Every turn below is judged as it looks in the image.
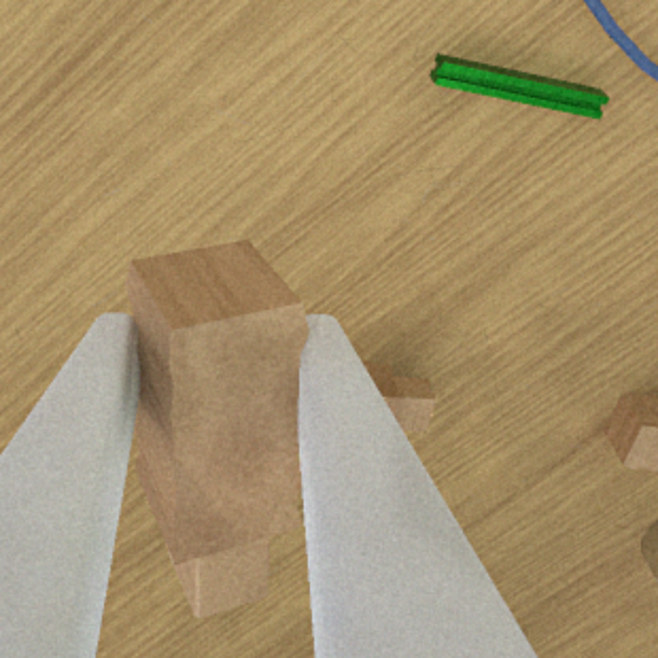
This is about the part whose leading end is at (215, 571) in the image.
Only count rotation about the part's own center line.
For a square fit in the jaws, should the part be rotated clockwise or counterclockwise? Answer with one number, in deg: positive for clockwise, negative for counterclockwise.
22
